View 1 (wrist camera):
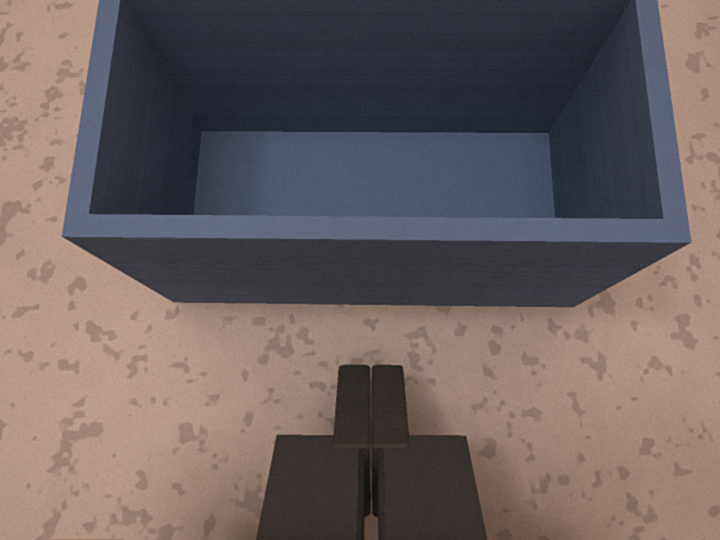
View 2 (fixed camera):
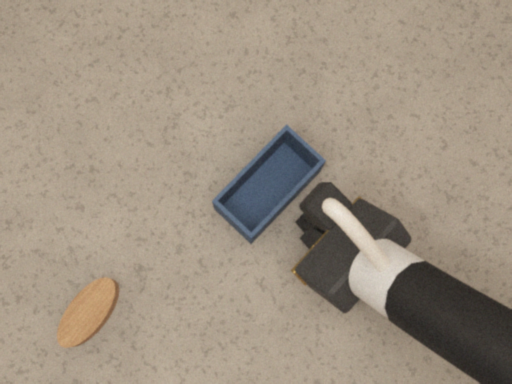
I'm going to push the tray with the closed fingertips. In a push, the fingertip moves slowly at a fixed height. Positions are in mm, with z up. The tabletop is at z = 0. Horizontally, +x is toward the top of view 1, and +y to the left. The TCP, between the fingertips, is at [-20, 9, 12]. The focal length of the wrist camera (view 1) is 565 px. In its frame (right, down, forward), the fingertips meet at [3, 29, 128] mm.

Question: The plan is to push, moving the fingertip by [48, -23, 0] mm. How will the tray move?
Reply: It slides, and turns counterclockwise by about 30° (seen from above).

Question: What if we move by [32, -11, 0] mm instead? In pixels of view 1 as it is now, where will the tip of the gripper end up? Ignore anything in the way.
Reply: [415, 260]
